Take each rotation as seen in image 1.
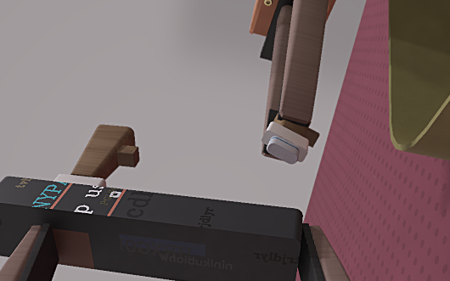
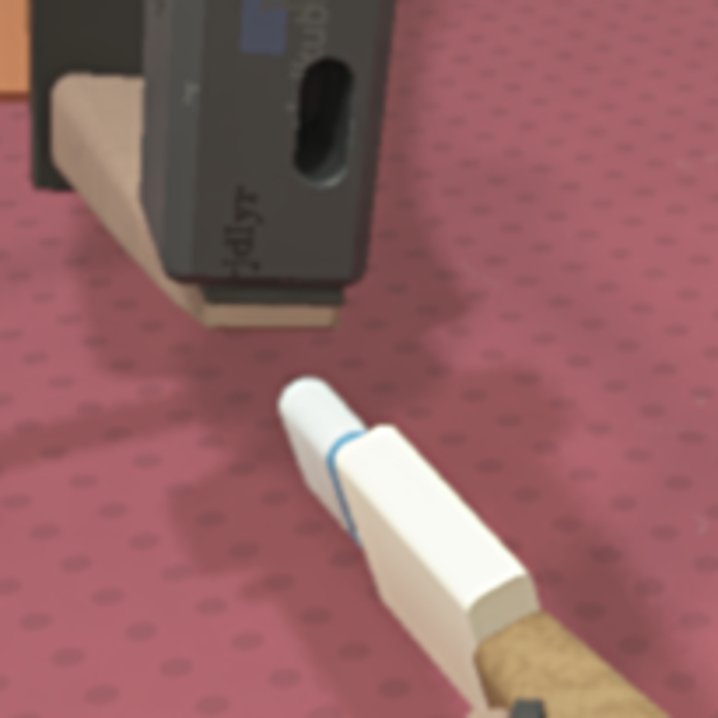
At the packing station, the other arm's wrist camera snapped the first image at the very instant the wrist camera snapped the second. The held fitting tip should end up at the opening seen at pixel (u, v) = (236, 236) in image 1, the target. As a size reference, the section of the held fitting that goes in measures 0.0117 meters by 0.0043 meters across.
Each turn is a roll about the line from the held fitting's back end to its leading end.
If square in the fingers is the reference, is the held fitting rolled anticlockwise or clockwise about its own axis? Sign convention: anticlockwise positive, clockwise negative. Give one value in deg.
-4
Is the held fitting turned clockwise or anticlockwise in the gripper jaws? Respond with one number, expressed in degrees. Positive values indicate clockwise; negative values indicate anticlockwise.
4
